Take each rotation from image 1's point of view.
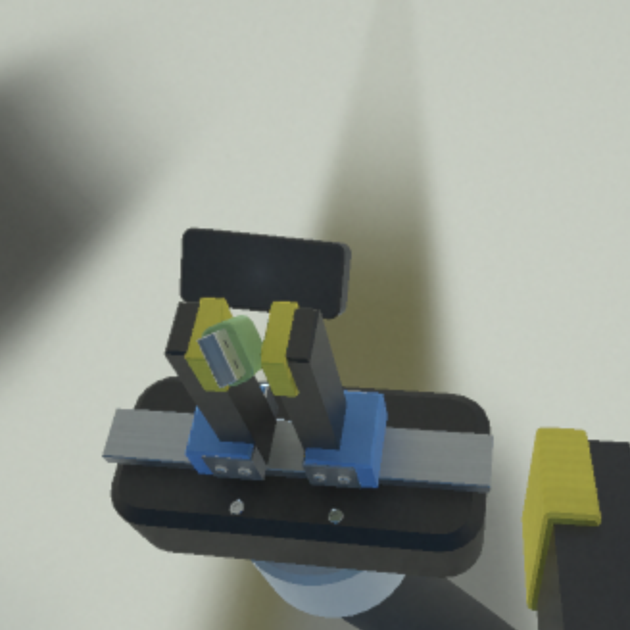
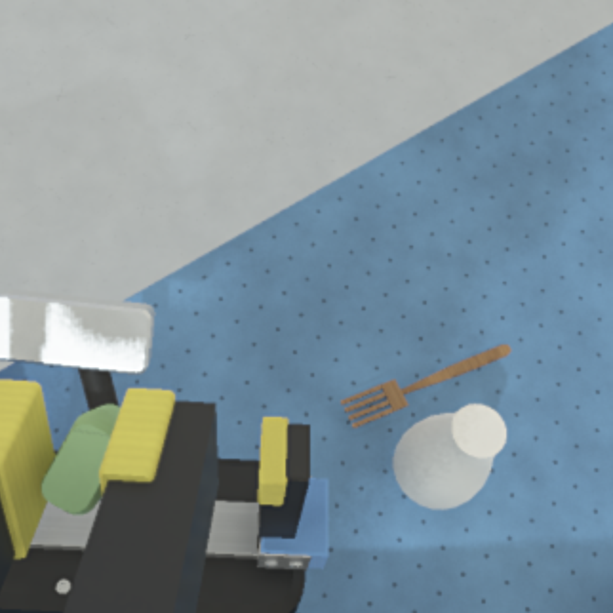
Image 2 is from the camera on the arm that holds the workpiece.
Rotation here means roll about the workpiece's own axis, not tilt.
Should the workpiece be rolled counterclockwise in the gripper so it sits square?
no

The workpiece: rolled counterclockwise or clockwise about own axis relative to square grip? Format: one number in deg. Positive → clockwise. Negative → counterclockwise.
-26

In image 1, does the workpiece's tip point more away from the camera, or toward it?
toward
